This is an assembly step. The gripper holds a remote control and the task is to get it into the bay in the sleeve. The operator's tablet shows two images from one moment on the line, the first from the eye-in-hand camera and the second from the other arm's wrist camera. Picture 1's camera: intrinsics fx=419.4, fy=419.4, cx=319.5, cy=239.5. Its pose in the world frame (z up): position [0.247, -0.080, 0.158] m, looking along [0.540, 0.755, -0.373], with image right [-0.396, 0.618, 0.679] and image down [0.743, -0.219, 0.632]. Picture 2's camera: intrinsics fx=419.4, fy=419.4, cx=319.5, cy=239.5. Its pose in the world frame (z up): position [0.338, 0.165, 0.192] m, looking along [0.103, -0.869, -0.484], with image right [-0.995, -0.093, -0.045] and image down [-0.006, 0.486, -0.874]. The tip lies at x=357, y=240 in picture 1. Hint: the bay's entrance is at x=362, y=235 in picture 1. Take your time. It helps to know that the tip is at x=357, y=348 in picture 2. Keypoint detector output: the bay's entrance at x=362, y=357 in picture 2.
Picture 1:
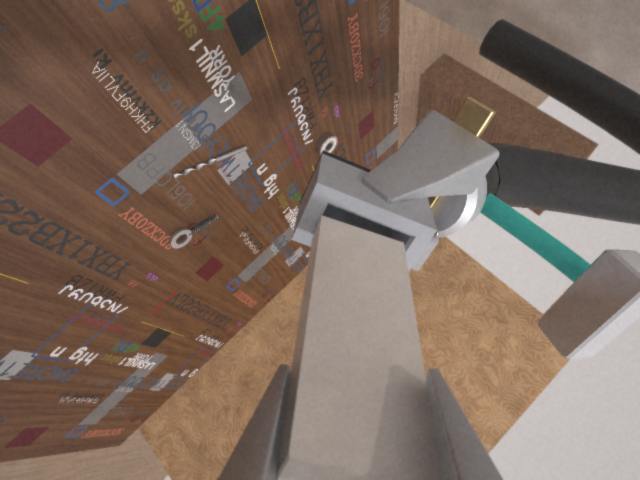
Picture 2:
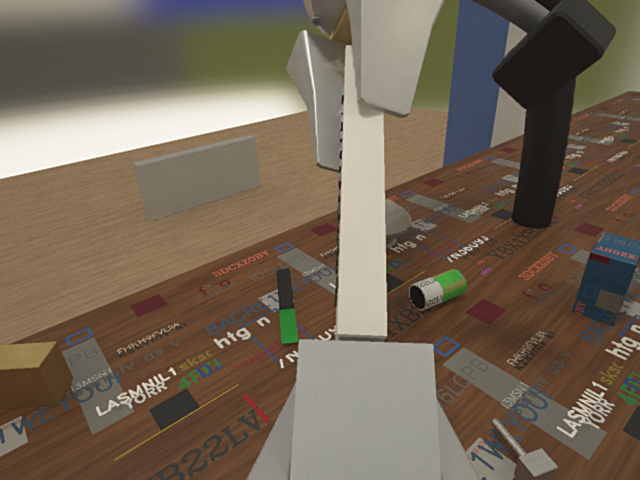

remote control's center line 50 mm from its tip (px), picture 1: x=357, y=322
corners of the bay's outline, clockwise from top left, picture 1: x=327, y=205, x=411, y=238, x=395, y=262, x=314, y=232
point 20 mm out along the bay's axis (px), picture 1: x=363, y=262
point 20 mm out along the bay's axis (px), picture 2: x=362, y=292
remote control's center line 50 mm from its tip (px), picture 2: x=358, y=203
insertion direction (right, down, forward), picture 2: [-0.05, 0.92, -0.39]
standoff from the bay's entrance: 3.0 mm
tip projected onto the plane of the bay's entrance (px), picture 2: x=357, y=358
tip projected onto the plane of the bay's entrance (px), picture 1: x=357, y=236
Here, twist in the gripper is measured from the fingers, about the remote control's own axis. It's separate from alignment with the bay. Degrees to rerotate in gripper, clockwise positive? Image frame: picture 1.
-21°
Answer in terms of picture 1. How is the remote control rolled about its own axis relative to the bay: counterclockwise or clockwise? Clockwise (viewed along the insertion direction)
counterclockwise
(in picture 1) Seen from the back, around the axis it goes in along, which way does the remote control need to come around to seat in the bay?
Clockwise
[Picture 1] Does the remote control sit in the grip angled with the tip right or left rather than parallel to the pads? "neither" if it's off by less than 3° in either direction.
neither
